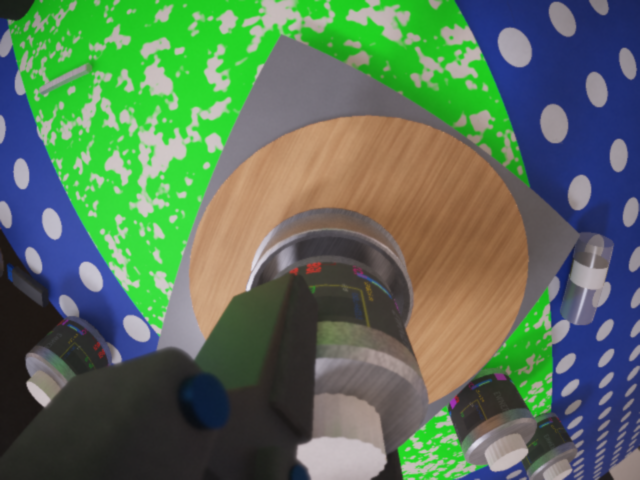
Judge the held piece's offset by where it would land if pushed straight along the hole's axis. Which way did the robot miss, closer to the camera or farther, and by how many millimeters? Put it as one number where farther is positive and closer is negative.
+1.2 mm
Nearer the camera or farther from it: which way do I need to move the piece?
Nearer the camera.
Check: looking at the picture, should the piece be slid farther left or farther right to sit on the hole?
Farther right
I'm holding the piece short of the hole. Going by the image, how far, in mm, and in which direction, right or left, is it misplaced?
0.6 mm, left
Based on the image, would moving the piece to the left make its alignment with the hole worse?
Yes
